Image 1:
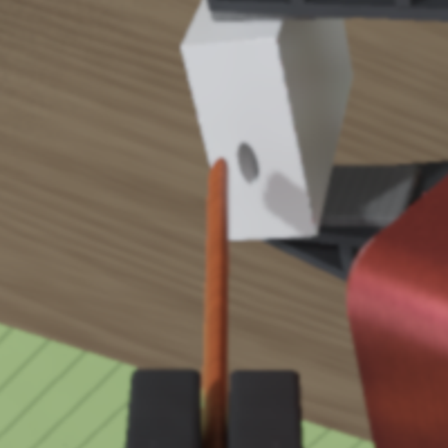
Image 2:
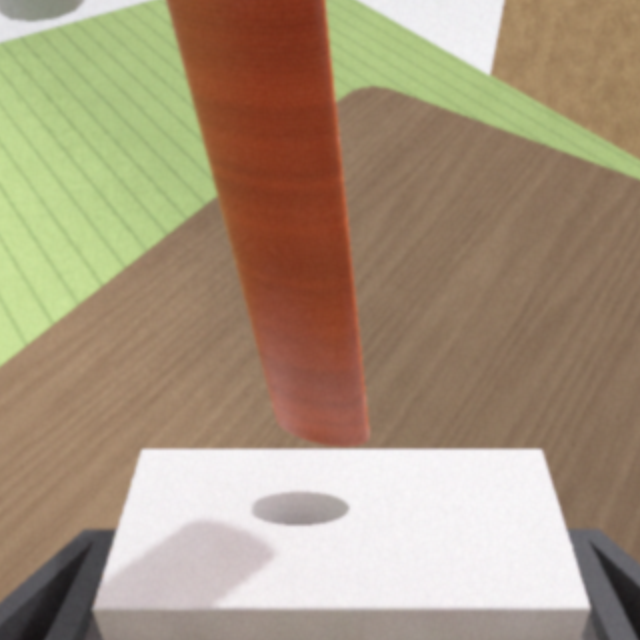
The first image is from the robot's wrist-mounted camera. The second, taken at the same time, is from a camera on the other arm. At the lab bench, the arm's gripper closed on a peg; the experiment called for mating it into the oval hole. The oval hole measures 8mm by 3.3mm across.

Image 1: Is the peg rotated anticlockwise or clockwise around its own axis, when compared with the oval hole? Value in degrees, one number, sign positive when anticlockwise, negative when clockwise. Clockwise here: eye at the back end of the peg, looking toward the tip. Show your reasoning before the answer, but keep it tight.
Across its tip, its midline runs from (208, 176) to (228, 178)
Matched to the oval hole, that would run from (208, 179) to (228, 176)
So it's rolled about 19° clockwise
Answer: -19
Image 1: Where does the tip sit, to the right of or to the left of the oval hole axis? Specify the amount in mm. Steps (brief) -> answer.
Tip at (218, 177), oval hole at (248, 163)
Gap along the axis ≈ 6.1 mm
Pushed straight in, it lands at (226, 155)
Its miss has a component of 23.1 px to the left
Scale that way ≈ 6.61 px/mm
Offset = 23.1 / 6.61 = 3.5 mm
Answer: 3.5 mm left
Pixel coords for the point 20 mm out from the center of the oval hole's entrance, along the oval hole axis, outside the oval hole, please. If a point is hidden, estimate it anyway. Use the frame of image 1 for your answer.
(222, 243)
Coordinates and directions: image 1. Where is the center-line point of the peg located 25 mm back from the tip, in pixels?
(216, 292)
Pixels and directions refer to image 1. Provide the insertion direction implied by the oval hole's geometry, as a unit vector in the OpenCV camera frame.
[0.17, -0.53, 0.83]
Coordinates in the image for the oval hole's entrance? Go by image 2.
(299, 508)
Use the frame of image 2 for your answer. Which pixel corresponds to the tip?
(321, 426)
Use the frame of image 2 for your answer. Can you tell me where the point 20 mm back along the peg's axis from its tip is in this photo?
(287, 238)
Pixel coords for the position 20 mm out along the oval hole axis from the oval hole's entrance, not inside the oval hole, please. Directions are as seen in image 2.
(289, 310)
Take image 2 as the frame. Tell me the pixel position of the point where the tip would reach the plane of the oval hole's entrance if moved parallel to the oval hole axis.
(322, 477)
